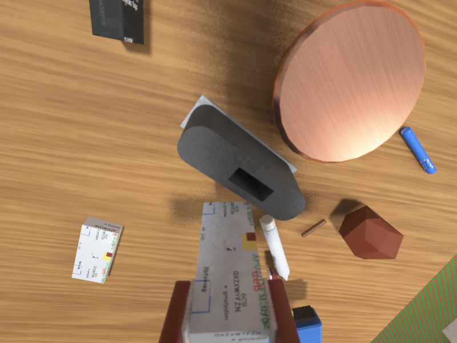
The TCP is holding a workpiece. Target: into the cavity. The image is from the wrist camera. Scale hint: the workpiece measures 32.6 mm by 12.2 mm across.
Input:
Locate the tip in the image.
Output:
(227, 208)
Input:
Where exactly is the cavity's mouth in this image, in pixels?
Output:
(251, 185)
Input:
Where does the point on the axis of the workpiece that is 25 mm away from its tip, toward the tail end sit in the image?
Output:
(227, 235)
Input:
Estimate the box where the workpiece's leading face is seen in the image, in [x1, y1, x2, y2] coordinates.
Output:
[203, 201, 249, 215]
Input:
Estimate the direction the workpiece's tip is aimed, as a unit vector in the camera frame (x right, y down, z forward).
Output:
[-0.05, -0.53, 0.85]
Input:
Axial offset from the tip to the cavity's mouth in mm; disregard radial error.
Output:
6.5 mm
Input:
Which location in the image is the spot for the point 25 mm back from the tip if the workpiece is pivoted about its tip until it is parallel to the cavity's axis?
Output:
(227, 235)
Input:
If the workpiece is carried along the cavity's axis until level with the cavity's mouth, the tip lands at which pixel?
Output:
(227, 202)
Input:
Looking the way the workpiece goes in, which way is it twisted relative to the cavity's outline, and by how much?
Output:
Counterclockwise, 38°
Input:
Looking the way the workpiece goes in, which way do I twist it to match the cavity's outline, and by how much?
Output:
Clockwise, 38°
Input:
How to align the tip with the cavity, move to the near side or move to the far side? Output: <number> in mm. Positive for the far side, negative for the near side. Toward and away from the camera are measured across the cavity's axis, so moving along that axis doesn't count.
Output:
-13.8
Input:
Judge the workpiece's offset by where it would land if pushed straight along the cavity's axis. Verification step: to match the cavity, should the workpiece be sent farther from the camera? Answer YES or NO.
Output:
NO
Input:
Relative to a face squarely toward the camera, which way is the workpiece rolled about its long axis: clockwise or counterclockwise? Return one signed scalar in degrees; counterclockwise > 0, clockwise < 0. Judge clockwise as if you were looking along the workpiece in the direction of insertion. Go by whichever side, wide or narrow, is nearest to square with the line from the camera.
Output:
-1
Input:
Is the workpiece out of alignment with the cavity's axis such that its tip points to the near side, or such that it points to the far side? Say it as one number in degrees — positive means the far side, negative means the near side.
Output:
-1
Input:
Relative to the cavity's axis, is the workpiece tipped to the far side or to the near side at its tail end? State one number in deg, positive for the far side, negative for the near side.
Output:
1
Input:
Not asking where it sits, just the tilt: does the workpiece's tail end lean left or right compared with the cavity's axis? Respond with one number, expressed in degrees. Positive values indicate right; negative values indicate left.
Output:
1
